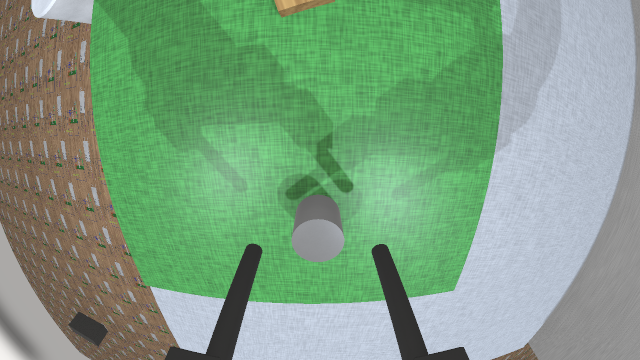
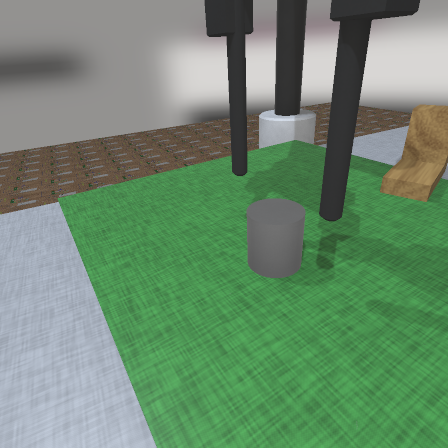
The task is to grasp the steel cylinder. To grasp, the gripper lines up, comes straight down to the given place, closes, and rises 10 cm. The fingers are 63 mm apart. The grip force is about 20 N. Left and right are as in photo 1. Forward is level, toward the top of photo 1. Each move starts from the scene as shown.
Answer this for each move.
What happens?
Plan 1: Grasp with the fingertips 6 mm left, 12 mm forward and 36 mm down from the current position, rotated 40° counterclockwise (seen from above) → It slips out as the fingers close.
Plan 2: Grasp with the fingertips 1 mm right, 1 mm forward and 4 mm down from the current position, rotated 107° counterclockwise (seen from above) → The fingers miss it, and close on air.
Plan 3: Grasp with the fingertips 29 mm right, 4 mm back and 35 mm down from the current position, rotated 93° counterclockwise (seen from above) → The fingers miss it, and close on air.
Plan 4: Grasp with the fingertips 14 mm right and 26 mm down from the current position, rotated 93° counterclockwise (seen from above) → It slips out as the fingers close.
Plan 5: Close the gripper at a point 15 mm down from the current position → It's held firmly, and lifts cleanly.
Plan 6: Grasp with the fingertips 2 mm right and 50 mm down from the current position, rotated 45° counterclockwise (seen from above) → A finger hits the table on the way in.
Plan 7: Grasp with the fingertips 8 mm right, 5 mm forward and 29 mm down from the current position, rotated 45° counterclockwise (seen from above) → It's held firmly, and lifts cleanly.
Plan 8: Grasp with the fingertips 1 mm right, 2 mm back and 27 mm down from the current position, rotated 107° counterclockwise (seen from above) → It's held firmly, and lifts cleanly.
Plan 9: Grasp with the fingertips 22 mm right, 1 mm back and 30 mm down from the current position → A finger hits the steel cylinder on the way in.
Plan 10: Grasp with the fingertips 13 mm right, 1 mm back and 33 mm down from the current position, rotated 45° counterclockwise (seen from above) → It slips out as the fingers close.
